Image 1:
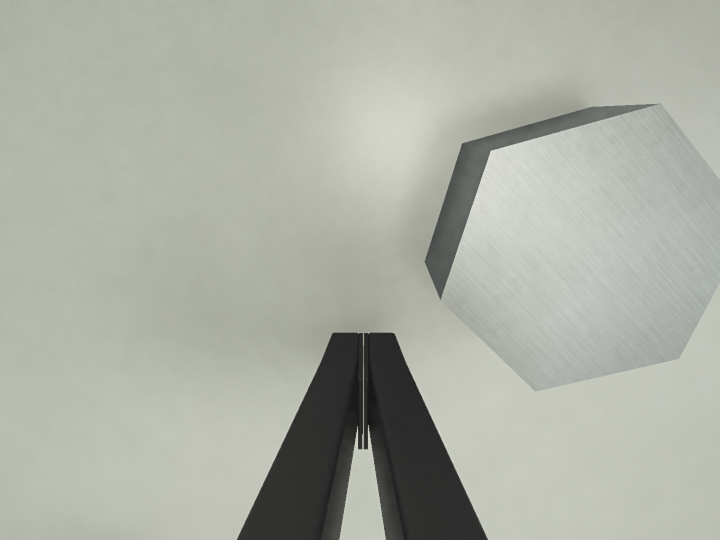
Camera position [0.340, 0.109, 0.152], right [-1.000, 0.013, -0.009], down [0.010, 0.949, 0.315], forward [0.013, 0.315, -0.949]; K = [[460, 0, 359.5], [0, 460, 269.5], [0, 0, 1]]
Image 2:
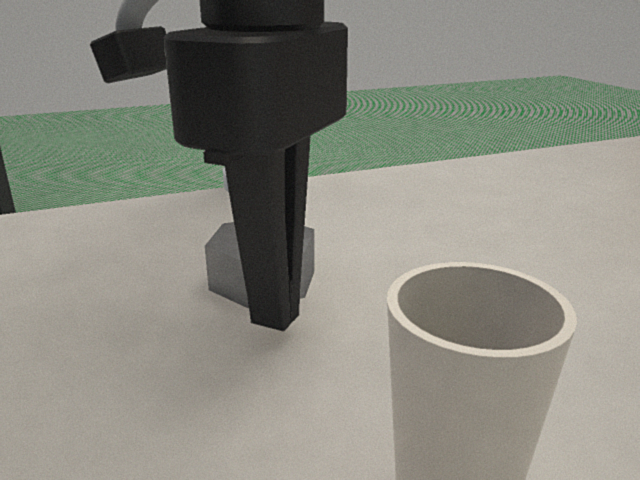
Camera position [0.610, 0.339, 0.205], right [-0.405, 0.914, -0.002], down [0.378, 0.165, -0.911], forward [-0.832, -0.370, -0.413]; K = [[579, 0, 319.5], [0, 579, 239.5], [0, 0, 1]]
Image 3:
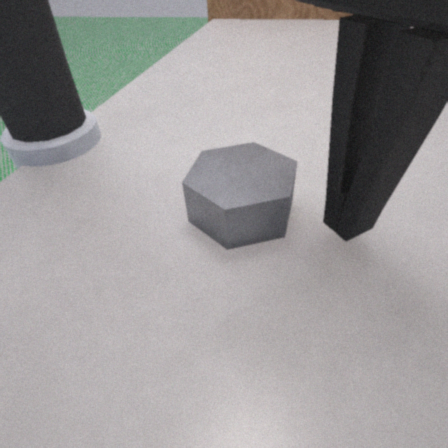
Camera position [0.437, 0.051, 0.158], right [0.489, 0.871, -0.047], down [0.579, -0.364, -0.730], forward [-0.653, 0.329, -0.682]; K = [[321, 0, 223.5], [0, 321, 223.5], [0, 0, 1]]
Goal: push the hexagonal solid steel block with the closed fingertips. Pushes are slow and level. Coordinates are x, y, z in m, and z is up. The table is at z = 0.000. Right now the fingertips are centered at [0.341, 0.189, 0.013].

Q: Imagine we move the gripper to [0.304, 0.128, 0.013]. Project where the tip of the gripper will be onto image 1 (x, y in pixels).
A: [483, 181]

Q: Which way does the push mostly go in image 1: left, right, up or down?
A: up

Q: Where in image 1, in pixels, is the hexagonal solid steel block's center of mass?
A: [564, 244]

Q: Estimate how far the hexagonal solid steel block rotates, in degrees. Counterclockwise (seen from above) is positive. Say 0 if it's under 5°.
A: -45

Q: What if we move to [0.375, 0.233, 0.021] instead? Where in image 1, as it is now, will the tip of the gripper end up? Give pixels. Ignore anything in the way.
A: [268, 487]
